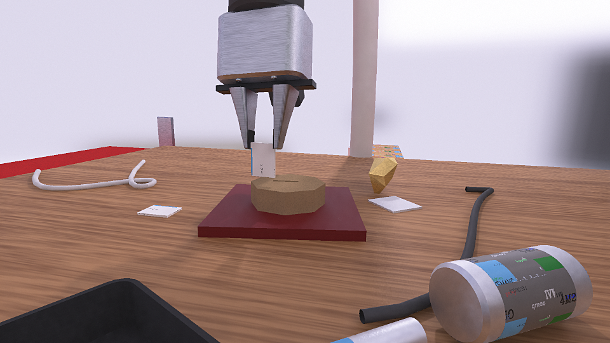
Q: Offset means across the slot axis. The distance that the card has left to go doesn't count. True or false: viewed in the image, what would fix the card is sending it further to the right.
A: True

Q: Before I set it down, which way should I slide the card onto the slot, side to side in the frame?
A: Right

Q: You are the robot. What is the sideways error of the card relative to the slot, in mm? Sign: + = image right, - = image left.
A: -22 mm

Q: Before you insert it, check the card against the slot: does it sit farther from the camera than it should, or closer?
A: Closer
